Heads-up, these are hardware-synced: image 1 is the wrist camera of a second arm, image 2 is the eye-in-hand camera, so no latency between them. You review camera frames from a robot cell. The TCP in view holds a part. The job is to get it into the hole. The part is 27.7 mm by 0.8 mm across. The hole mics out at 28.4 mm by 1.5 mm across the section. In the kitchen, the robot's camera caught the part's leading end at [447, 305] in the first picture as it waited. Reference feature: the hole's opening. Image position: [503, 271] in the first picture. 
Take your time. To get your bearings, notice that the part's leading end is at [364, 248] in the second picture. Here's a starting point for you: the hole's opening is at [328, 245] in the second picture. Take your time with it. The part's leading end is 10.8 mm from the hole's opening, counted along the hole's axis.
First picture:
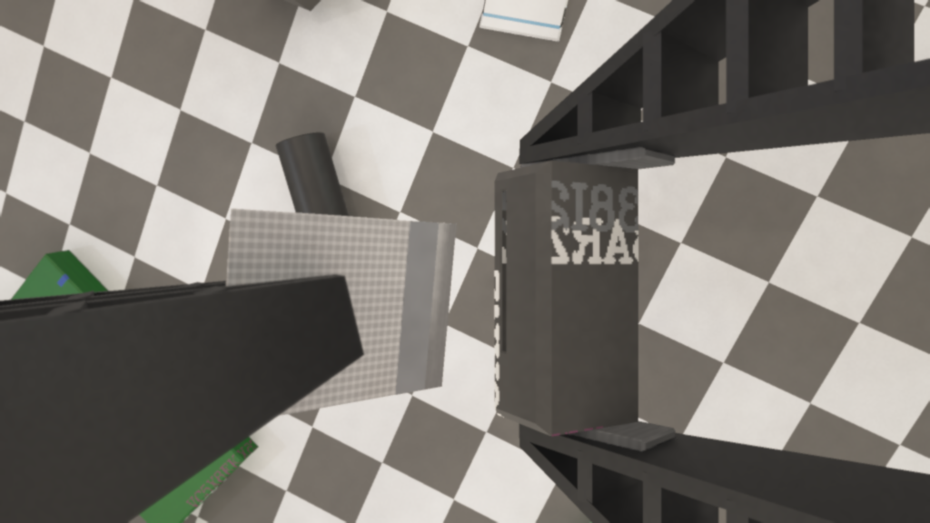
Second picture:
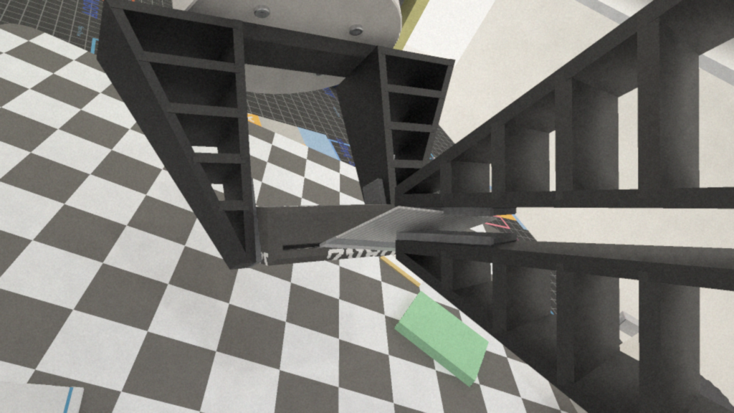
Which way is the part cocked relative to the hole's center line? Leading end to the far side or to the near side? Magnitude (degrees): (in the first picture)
16 degrees to the far side

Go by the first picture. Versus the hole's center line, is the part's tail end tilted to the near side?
yes

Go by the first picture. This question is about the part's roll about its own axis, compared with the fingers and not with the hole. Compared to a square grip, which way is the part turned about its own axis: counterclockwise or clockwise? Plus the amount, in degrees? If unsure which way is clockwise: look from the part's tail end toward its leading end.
7 degrees clockwise

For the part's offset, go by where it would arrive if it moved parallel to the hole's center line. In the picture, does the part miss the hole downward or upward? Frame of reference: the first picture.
It misses downward in the picture.

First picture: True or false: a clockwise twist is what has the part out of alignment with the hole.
True

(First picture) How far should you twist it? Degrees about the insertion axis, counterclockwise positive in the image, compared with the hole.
+7

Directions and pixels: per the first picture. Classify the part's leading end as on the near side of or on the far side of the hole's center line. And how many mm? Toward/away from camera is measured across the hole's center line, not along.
0.7 mm to the far side

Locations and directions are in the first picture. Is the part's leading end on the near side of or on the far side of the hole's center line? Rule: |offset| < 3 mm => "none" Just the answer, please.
none

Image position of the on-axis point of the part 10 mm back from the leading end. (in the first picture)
[401, 308]

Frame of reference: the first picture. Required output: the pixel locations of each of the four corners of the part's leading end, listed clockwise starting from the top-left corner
[453, 226], [456, 226], [442, 384], [439, 383]

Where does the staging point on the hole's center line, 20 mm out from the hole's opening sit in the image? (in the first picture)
[398, 271]

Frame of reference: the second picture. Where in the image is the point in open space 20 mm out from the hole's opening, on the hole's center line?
[363, 250]

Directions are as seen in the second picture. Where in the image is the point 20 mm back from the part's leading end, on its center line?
[403, 232]

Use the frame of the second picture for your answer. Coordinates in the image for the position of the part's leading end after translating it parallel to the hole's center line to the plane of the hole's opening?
[345, 245]

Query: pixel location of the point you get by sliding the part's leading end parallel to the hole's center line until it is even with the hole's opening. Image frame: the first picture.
[501, 303]

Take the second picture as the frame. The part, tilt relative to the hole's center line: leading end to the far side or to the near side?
far side

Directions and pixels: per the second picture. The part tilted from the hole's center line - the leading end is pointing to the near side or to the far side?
far side
